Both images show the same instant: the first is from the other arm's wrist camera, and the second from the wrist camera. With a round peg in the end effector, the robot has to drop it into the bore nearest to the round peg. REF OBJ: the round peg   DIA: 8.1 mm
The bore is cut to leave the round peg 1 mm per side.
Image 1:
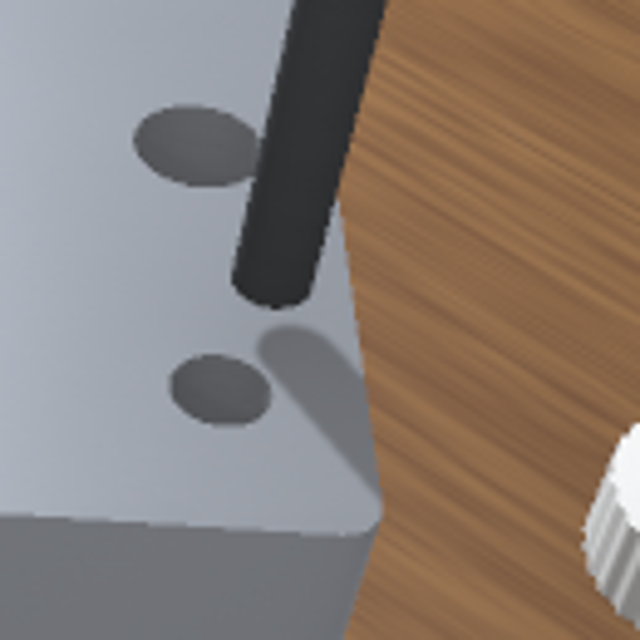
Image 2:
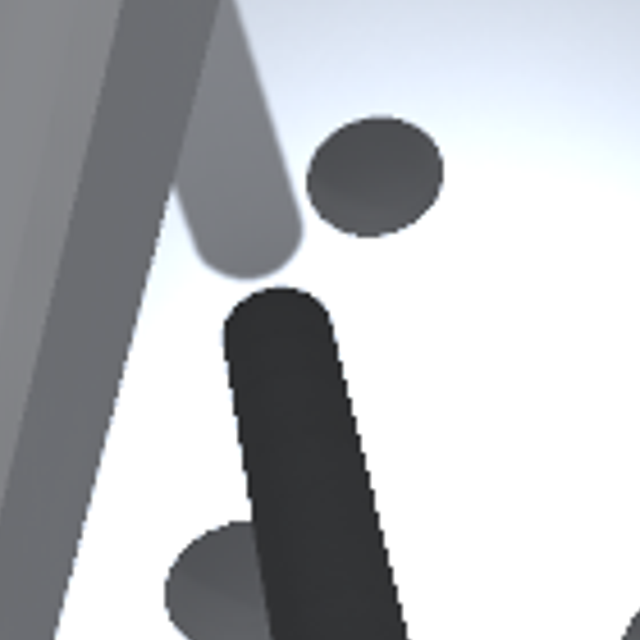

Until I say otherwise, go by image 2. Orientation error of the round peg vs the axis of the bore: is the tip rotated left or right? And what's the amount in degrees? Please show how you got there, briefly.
Tip at [277, 331]
20 mm back along its center line: [313, 507]
If it were straight, that would be at [313, 510]
The difference has a component of 0.8 px right
At about 15.49 px/mm, that's 0.8 / 15.49 = 0.1 mm
Its tail end leans asin(0.1 / 20) = 0° that way
Answer: 0 degrees
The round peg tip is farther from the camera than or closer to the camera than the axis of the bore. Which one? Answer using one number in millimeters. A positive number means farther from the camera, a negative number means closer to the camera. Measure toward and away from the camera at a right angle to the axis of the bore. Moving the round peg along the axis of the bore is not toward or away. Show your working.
Image 2: tip at [277, 331], bore at [375, 177]
Image 1: tip at [271, 284], bore at [220, 390]
Let g be the gap along the axis, d the offset away from image 2's camera, and s the offset to the right in image 2
s ≈ -9.6 mm
In image 2 it looks 8.6 mm out along the axis: 0.53 g + 0.84 d + 0.05 s = 8.6
In image 1 it looks 11.3 mm out along the axis: 0.74 g + 0.53 d - 0.41 s = 11.3
Solving: g = 4.0 mm, d = 8.3 mm
Answer: 8.3
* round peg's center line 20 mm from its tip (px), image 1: [310, 122]
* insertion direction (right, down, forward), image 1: [-0.07, 0.65, 0.75]
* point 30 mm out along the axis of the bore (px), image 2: [452, 433]
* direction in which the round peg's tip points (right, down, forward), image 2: [-0.10, -0.40, 0.91]
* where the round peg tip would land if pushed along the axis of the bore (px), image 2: [270, 299]
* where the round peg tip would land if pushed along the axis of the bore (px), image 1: [263, 315]
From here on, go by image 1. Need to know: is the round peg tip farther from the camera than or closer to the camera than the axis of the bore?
farther
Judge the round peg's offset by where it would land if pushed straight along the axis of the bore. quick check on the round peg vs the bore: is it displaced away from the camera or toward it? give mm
away from the camera, 12.3 mm
